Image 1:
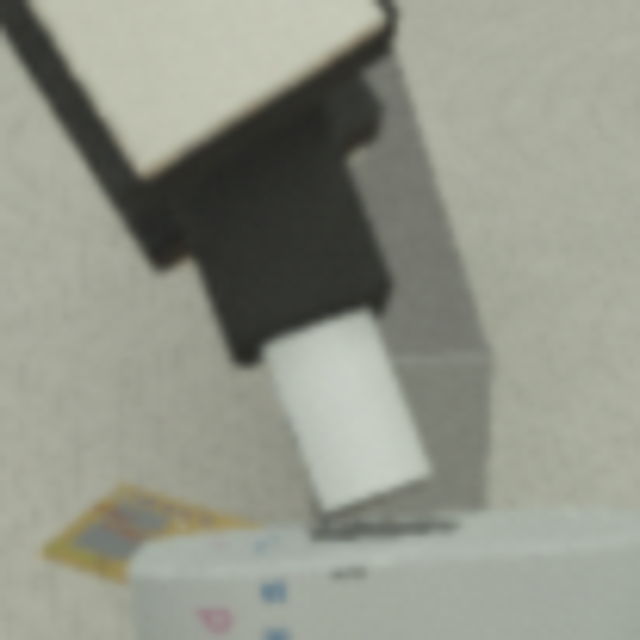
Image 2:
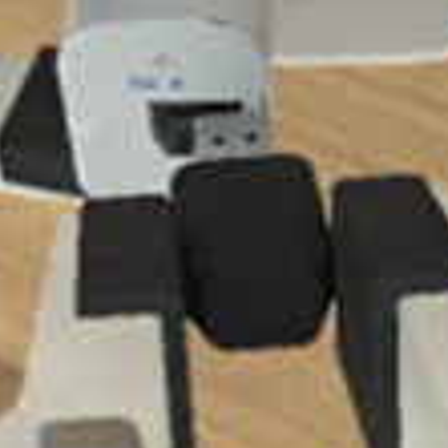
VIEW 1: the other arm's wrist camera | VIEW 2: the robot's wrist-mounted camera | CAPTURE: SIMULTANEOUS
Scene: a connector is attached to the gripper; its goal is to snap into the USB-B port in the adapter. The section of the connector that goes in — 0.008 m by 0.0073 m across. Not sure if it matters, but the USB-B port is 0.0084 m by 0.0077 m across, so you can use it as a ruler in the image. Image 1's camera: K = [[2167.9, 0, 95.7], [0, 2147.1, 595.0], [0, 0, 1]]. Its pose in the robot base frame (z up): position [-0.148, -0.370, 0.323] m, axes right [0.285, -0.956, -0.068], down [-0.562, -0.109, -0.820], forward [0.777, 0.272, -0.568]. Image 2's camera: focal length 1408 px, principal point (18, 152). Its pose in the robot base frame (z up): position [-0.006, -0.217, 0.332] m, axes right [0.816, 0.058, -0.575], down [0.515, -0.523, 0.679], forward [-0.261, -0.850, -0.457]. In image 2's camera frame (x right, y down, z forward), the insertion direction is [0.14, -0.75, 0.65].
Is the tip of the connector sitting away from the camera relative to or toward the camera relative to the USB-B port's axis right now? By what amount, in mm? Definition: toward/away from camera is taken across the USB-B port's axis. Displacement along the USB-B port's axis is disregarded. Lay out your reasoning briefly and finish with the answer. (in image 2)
Image 2: tip at (231, 140), USB-B port at (196, 129)
Image 1: tip at (377, 499), USB-B port at (383, 529)
Let g be the gap along the axis, d the offset away from image 2's camera, and s the offset to the right in image 2
s ≈ 4.0 mm
In image 2 it looks 1.0 mm out along the axis: 0.74 g + 0.67 d - 0.01 s = 1.0
In image 1 it looks -0.2 mm across the axis (right is positive): 1.0 d + 0.03 s = -0.2
Solving: g = 1.7 mm, d = -0.3 mm
Answer: Toward, 0.3 mm
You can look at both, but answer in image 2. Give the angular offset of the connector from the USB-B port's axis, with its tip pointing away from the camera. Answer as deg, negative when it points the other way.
+17
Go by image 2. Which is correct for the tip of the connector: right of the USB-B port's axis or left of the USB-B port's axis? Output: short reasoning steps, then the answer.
Tip at (231, 140), USB-B port at (196, 129)
Gap along the axis ≈ 1.7 mm
Pushed straight in, it lands at (232, 129)
Its miss has a component of 35.9 px right
Scale that way ≈ 8.98 px/mm
Offset = 35.9 / 8.98 = 4.0 mm
Answer: Right
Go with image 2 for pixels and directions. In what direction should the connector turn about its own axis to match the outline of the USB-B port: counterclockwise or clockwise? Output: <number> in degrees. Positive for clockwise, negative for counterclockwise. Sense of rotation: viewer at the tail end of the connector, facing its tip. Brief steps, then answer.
Across its tip, its midline runs from (195, 143) to (267, 137)
Matched to the USB-B port, that would run from (195, 144) to (267, 137)
So it's rolled about 0°
Answer: 0
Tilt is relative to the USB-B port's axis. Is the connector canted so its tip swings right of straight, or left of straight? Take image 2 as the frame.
Left
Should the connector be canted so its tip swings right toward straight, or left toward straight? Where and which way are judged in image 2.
Right
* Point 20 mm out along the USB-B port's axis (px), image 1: (363, 218)
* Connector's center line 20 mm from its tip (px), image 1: (270, 221)
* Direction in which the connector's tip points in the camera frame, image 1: [0.35, 0.94, -0.05]
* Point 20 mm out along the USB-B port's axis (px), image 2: (185, 272)
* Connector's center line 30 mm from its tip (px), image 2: (261, 306)
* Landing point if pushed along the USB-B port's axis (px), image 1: (379, 524)
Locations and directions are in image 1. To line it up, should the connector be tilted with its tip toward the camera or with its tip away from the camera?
Tilt it 8° with its tip away from the camera.
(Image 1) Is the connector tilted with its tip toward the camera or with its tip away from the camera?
It's tilted 8° with its tip toward the camera.
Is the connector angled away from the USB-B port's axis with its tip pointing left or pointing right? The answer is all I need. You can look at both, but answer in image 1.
Right
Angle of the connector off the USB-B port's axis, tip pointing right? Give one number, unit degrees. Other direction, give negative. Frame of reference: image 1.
+17
